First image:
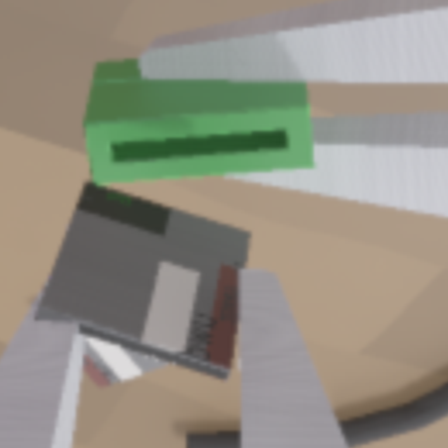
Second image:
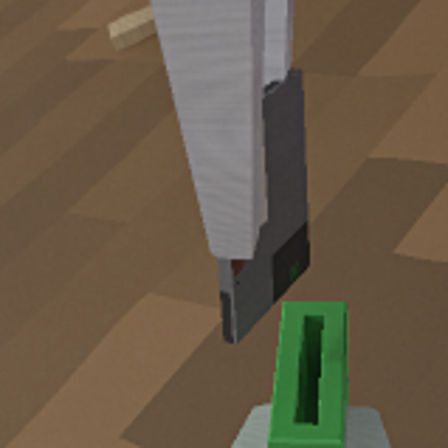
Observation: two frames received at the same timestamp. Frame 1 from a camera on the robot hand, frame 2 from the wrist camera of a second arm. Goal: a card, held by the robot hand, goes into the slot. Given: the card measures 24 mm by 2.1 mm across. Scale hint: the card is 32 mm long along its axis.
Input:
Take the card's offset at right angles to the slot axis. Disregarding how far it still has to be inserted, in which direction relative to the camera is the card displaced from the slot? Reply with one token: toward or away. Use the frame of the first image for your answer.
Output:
away
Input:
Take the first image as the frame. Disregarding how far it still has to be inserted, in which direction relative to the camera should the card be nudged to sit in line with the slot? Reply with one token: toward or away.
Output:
toward
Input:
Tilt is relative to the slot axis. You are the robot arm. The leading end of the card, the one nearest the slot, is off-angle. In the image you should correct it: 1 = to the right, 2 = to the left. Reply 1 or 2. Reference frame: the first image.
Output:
2
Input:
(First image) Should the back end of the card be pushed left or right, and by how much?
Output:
Right, 5.0°
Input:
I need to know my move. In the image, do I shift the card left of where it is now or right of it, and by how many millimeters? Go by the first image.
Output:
Right of it, 4 mm
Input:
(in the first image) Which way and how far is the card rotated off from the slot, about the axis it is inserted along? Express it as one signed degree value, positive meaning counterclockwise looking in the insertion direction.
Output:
-21.8°
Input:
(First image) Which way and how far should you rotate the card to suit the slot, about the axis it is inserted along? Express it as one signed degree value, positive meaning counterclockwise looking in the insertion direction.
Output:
+21.8°
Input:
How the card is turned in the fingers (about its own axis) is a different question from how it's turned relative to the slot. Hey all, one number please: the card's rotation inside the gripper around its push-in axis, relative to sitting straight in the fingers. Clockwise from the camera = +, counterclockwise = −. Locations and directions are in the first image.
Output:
17.1°
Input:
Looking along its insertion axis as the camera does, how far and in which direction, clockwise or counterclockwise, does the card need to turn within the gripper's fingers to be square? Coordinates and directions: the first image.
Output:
It needs to turn 17.1° counterclockwise in the fingers.
